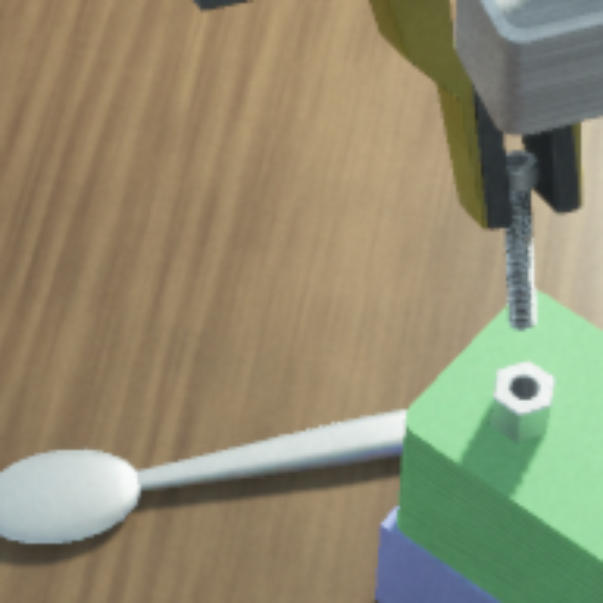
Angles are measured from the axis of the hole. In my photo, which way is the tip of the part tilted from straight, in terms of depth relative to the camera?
Toward the camera

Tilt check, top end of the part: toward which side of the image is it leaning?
Left

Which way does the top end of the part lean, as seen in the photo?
Left

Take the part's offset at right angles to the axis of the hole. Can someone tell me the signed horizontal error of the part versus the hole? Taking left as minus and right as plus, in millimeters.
-2 mm

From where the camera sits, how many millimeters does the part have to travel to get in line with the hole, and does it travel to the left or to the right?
2 mm, to the right

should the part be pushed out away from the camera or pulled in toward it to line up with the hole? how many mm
pushed out away from the camera, 3 mm
